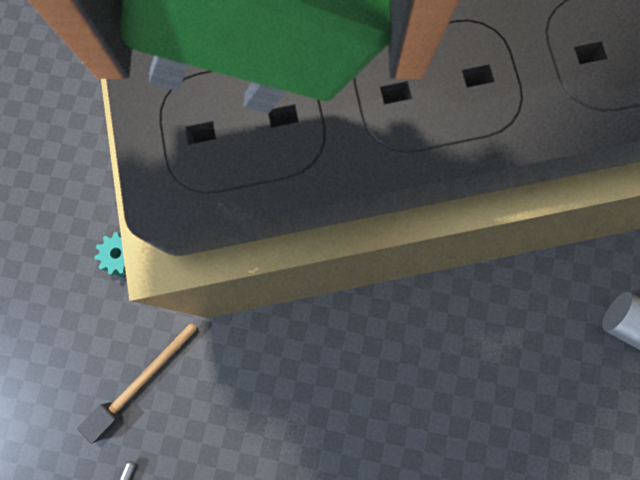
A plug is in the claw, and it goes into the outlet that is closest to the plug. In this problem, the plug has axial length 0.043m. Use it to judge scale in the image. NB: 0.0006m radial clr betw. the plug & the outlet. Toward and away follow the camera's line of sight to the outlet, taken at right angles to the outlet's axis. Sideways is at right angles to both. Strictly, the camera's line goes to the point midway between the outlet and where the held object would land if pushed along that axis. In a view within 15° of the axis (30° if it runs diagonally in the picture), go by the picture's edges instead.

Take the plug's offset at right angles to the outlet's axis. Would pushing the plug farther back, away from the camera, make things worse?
Yes

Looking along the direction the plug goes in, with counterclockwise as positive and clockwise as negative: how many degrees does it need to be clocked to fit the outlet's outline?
12°

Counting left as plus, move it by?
-3.4 mm

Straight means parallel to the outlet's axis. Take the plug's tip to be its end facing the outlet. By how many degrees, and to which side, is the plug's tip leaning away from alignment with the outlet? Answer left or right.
28 degrees, left

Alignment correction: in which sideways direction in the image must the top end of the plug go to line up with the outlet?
Left

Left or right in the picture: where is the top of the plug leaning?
Right
